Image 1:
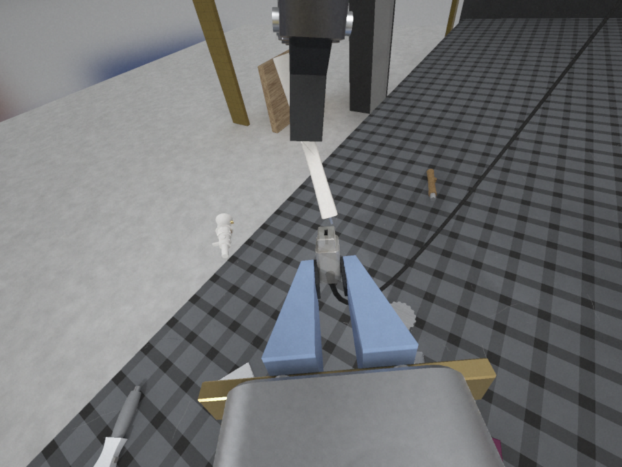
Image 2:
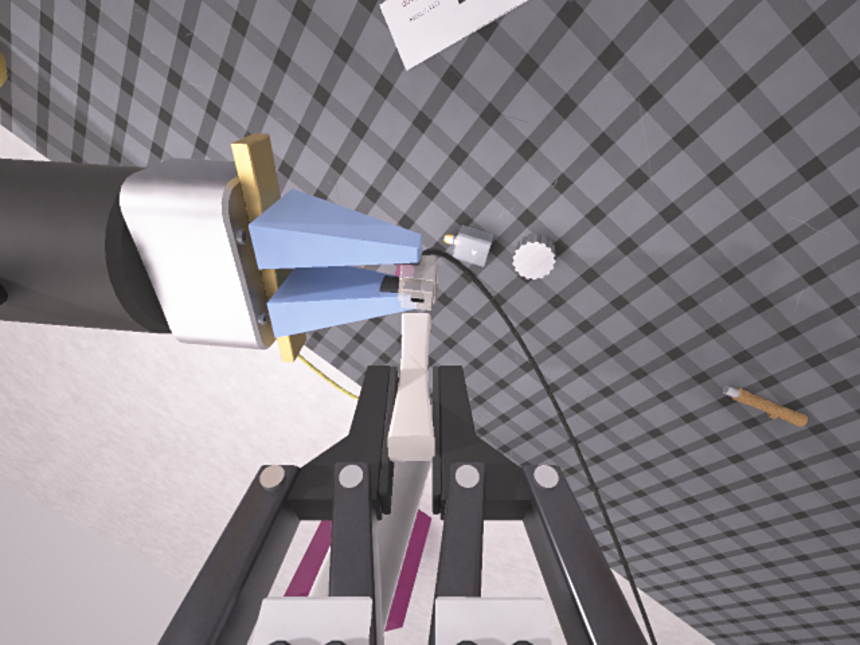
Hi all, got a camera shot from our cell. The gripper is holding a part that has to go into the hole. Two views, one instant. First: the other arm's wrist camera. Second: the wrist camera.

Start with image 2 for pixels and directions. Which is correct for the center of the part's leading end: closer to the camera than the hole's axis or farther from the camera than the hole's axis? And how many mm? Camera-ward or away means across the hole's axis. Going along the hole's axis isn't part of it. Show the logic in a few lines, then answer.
Image 2: tip at (416, 315), hole at (417, 300)
Image 1: tip at (331, 221), hole at (326, 232)
Let g be the gap along the axis, d the offset away from image 2's camera, and s the offset to the right in image 2
s ≈ 0.0 mm
In image 2 it looks 5.3 mm out along the axis: 0.54 g + 0.84 d = 5.3
In image 1 it looks 4.4 mm out along the axis: 0.84 g - 0.02 d + 0.55 s = 4.4
Solving: g = 5.3 mm, d = 2.9 mm
Final answer: Farther, 2.9 mm

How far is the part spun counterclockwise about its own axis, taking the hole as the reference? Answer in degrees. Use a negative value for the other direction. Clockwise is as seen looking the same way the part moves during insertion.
7

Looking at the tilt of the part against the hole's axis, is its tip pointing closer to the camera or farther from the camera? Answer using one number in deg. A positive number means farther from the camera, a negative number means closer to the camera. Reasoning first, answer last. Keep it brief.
If it were straight, the part would be seen about 35° from end-on
It's seen about 25° from end-on
Its tail end leans 35 - 25 = 10° closer to the camera, so its tip points farther from the camera
Final answer: 10
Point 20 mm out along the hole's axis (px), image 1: (321, 192)
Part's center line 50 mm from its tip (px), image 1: (296, 101)
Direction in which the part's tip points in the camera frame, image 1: [0.28, 0.81, 0.52]
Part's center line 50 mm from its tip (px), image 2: (413, 406)
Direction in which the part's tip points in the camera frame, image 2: [-0.02, -0.45, 0.89]
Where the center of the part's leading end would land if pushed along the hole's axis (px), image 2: (416, 307)
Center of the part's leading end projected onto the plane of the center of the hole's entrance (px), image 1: (332, 231)

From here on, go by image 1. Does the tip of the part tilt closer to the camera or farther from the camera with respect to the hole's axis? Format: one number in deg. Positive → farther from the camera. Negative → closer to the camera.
-1
